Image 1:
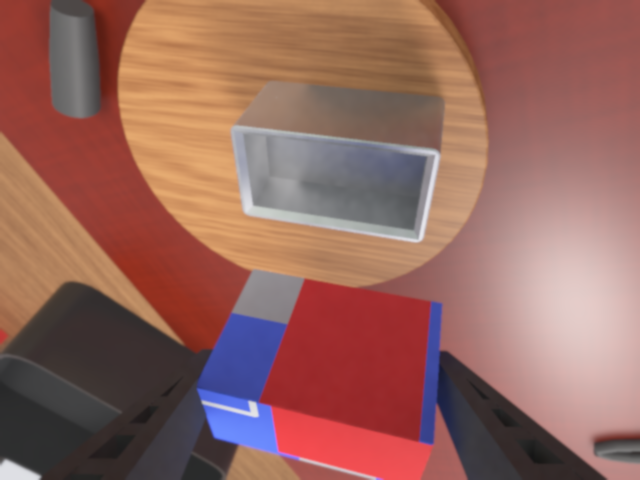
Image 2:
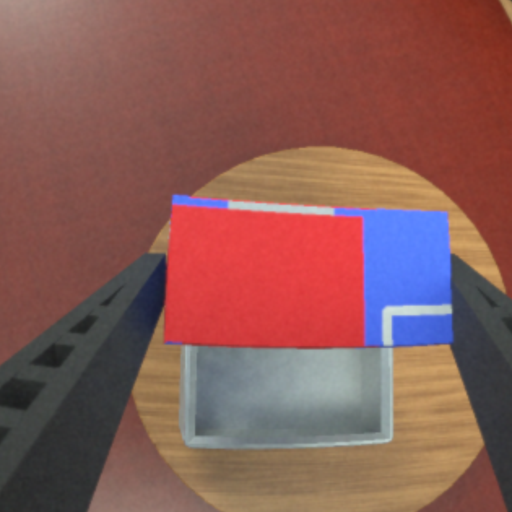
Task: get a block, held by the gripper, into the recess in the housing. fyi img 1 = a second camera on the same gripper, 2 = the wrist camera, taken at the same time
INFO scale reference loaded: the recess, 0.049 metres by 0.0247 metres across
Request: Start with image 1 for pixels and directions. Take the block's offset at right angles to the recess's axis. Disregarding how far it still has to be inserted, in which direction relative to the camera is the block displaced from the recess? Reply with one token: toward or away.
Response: away
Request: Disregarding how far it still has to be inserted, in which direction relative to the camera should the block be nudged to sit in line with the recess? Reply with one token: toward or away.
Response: toward
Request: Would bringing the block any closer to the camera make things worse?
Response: No
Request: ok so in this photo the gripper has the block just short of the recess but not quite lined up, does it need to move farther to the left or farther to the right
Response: farther to the left
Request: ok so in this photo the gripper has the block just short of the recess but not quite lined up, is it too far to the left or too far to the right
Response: too far to the right
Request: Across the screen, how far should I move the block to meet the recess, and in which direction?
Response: 13.9 mm to the left
